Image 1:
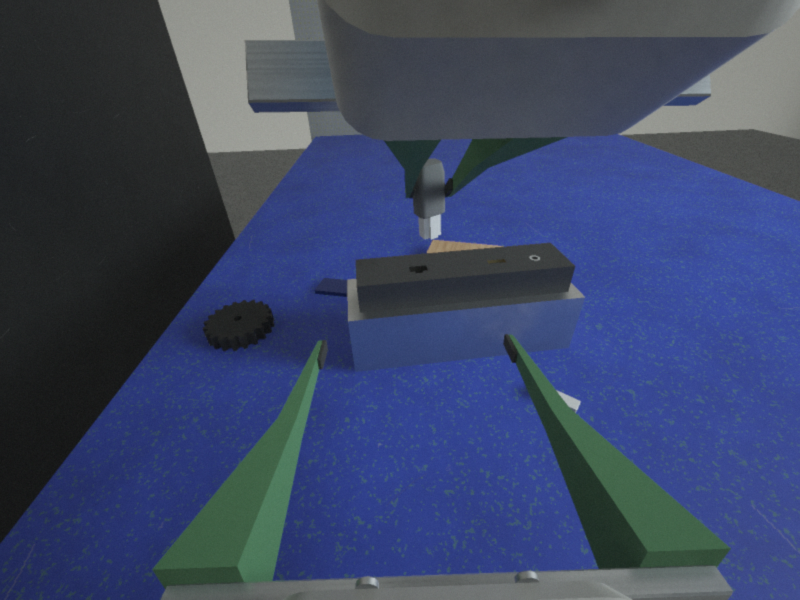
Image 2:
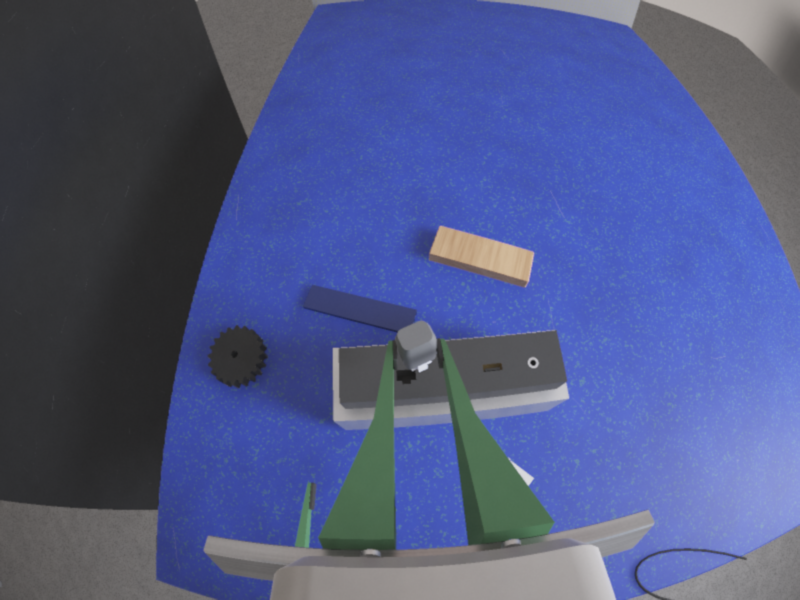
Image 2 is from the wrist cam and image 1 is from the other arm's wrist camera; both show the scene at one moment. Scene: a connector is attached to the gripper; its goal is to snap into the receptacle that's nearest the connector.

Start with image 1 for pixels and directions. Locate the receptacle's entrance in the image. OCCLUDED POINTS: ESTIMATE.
(418, 268)
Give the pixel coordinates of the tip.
(430, 235)
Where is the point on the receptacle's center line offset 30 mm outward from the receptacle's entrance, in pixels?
(418, 226)
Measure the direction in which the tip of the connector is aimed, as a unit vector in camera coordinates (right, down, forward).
[0.08, 0.79, 0.61]
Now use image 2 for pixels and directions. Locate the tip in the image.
(419, 361)
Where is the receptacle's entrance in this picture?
(406, 375)
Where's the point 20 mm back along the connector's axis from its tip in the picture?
(417, 351)
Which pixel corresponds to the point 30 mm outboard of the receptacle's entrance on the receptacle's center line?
(404, 360)
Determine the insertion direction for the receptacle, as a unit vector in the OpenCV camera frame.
[0.04, 0.45, 0.89]
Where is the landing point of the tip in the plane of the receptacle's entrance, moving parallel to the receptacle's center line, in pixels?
(418, 372)
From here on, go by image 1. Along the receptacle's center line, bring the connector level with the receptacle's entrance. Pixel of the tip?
(429, 266)
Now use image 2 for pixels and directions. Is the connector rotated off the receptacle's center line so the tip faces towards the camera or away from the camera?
Away
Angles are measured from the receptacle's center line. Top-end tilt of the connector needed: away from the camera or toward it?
The top end needs tilting 2° away from the camera.
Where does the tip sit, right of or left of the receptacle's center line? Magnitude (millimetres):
8 mm right
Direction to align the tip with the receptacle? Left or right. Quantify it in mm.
8 mm left
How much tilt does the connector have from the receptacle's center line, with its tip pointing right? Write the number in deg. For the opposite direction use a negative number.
3
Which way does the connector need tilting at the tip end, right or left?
Left
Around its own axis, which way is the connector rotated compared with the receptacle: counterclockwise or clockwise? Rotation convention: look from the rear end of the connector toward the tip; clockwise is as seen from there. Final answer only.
Counterclockwise
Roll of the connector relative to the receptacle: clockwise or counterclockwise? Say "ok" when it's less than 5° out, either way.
Counterclockwise
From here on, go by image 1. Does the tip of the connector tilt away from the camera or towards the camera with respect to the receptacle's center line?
Away
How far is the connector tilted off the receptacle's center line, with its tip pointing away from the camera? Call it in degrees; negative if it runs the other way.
3
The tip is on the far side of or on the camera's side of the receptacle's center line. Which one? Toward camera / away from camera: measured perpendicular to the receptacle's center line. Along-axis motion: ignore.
Far side
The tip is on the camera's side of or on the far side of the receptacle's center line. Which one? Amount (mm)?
2 mm to the far side
